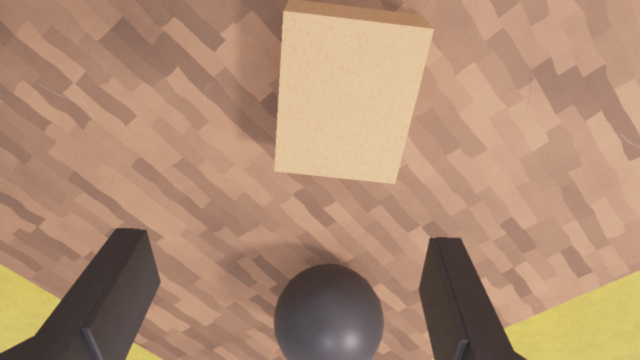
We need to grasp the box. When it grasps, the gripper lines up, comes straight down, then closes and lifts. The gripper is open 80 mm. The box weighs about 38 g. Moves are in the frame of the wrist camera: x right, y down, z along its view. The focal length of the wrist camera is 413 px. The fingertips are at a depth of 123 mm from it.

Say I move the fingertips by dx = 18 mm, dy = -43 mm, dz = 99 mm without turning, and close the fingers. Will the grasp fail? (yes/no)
no
